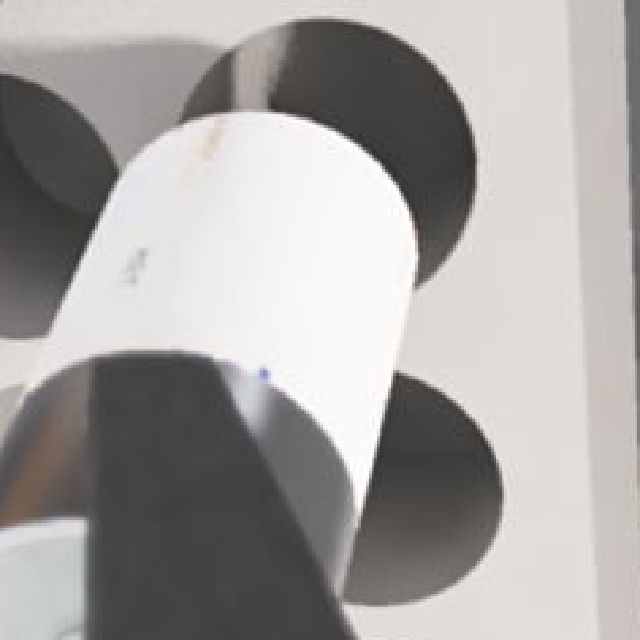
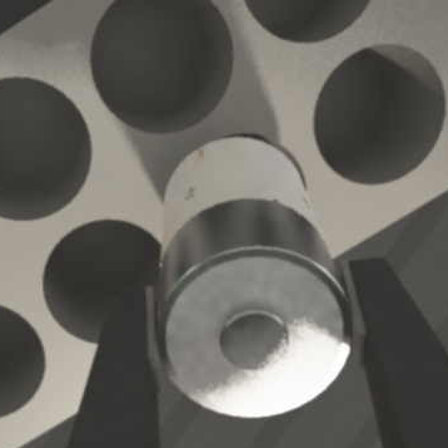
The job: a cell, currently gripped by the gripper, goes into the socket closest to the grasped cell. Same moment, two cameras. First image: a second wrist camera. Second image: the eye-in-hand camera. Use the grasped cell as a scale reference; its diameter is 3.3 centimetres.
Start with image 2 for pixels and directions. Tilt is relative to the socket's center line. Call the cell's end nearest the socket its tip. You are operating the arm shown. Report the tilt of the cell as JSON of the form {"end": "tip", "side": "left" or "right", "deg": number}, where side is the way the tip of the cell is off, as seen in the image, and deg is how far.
{"end": "tip", "side": "right", "deg": 9}

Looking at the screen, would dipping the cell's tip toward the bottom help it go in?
Yes

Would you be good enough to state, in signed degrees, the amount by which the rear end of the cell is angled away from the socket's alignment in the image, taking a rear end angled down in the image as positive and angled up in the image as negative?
+8°

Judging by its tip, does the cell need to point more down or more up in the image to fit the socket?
down

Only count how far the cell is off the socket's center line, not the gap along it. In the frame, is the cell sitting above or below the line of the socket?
Above

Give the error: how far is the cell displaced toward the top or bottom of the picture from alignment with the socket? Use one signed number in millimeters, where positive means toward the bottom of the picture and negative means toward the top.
-1.8 mm

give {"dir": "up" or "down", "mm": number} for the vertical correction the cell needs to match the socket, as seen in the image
{"dir": "down", "mm": 1.8}

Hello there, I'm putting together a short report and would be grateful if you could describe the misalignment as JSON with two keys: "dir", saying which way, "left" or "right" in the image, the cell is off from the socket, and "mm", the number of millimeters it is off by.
{"dir": "left", "mm": 4.8}

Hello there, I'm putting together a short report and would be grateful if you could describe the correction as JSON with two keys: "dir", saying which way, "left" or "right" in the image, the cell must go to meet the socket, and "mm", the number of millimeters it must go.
{"dir": "right", "mm": 4.8}
